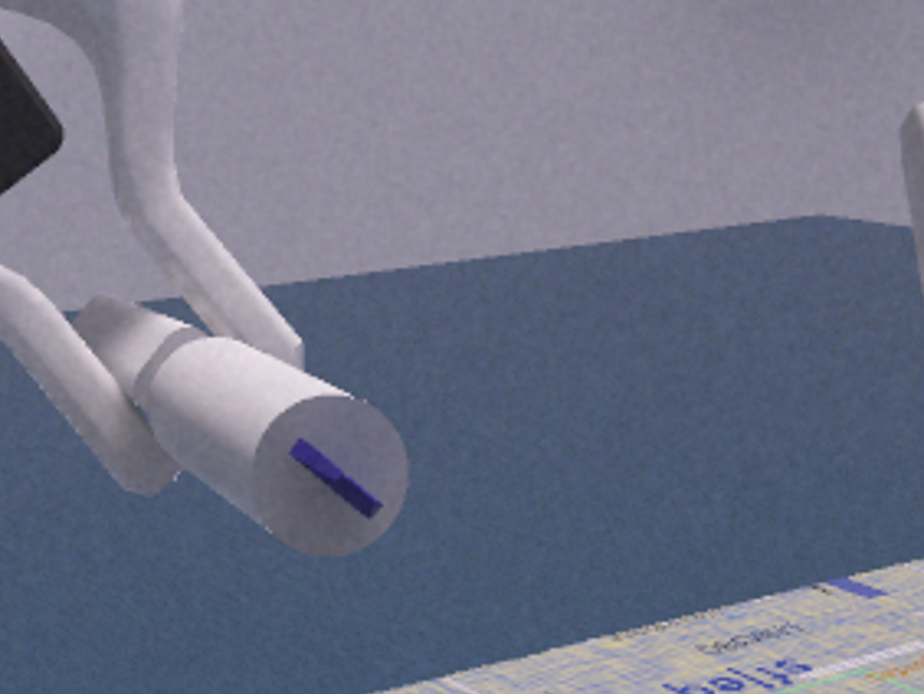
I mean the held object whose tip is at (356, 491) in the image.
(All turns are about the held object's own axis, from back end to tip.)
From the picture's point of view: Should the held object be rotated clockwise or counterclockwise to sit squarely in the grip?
clockwise
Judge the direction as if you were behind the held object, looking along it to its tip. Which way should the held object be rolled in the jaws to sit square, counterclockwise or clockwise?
counterclockwise
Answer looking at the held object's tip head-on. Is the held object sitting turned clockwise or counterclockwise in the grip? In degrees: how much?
counterclockwise, 13°
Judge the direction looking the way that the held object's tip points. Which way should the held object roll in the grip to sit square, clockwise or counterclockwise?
counterclockwise
